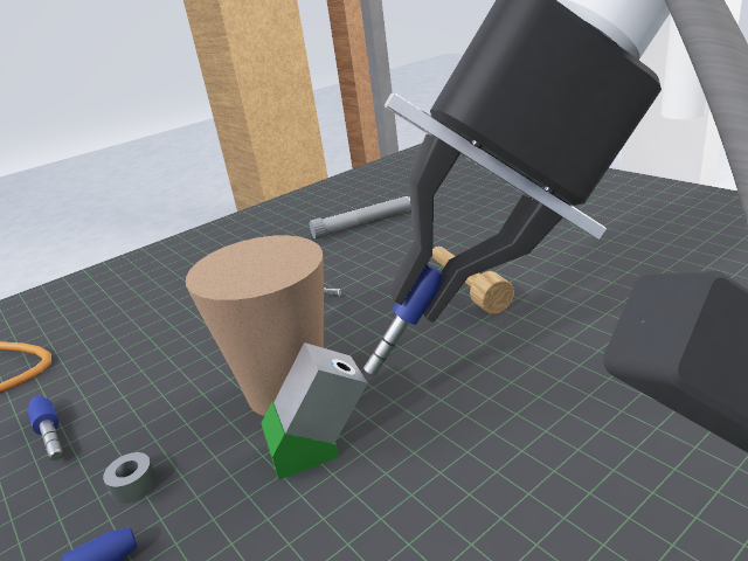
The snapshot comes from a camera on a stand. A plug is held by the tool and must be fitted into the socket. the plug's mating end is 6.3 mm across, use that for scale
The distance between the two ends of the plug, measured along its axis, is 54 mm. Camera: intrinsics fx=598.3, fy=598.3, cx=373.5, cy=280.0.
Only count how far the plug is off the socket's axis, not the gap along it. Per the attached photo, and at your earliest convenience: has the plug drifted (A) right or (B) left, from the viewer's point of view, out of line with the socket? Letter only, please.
A

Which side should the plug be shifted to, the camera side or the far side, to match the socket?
The camera side, 3.2 mm.

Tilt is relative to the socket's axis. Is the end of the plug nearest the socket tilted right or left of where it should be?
left
